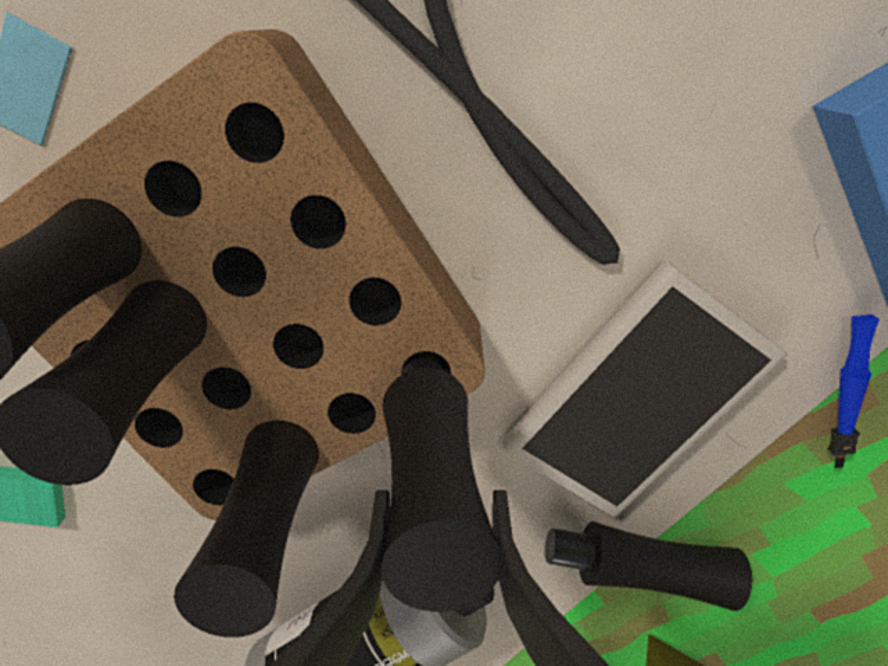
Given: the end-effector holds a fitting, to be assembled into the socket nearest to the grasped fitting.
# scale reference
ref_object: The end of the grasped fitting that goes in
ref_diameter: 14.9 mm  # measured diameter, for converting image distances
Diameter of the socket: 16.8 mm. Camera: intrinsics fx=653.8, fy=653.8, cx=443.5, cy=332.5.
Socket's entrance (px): (426, 373)
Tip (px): (422, 377)
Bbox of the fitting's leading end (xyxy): [401, 358, 443, 395]
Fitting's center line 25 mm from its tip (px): (426, 418)
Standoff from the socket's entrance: 0.7 mm
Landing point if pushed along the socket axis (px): (422, 376)
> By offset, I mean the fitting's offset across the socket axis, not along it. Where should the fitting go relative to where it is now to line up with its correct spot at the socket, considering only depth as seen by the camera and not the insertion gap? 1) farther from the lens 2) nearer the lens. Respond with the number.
2
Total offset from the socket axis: 1.7 mm
